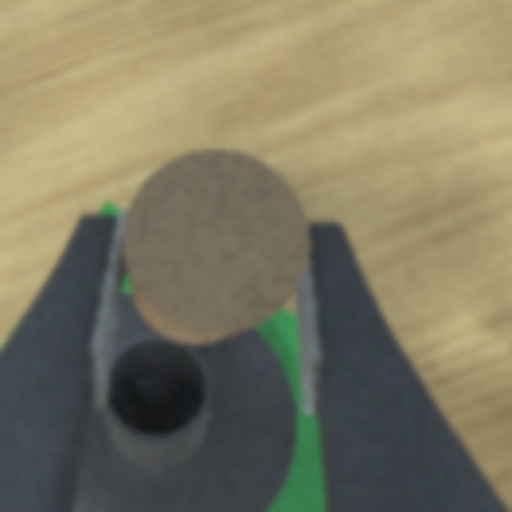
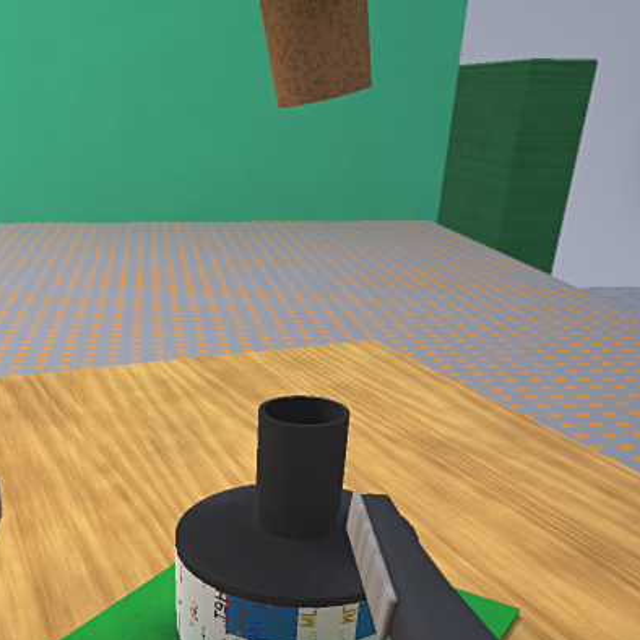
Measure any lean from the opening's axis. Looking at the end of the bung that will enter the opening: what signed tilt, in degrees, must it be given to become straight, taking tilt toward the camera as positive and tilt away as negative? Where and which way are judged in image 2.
3.8°

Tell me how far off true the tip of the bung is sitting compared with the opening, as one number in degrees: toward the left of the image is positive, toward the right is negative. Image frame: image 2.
-11.7°

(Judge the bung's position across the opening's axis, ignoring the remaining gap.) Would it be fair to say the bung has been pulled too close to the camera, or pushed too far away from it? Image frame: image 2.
pulled
